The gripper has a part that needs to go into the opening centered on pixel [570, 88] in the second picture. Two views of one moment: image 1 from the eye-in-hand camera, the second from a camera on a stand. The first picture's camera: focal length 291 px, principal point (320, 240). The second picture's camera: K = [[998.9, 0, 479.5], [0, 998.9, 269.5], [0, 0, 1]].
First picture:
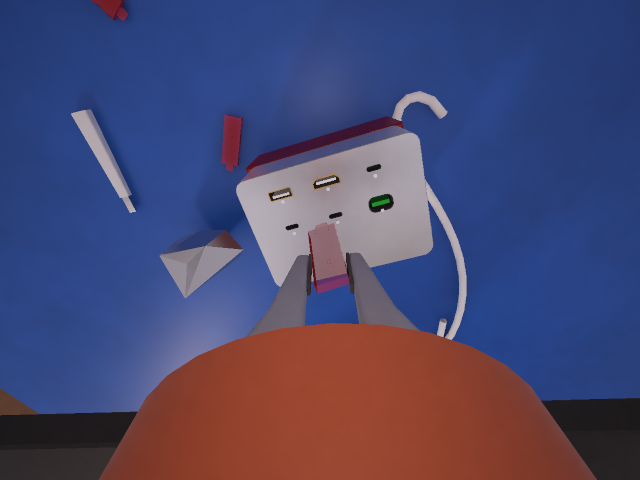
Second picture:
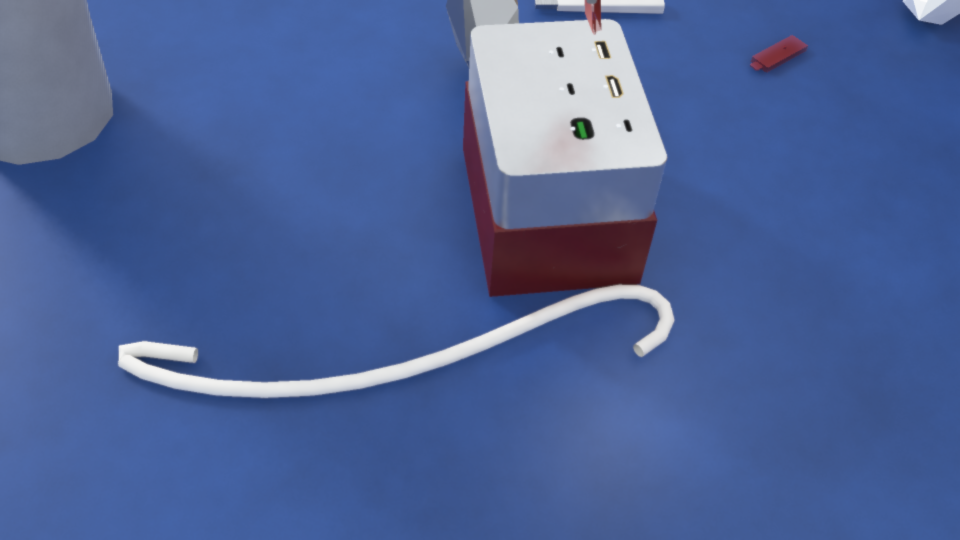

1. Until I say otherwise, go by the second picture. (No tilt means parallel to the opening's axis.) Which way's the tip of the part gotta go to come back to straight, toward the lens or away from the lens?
Toward
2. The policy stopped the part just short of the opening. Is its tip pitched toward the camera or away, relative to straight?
Its tip is pitched away from the camera.
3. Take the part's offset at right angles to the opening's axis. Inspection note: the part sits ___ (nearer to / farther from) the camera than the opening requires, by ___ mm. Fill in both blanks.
Farther from, 8.4 mm
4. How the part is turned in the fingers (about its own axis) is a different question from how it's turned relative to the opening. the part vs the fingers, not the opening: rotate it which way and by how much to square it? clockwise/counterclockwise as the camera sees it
clockwise, 16°
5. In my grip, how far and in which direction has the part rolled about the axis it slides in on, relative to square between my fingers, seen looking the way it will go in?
16° counterclockwise
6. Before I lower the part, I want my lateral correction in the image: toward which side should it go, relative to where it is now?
The left.
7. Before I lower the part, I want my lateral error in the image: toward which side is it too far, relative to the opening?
The right.
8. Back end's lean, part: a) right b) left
b
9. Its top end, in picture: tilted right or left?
left
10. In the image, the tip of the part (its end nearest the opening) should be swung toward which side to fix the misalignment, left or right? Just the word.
left
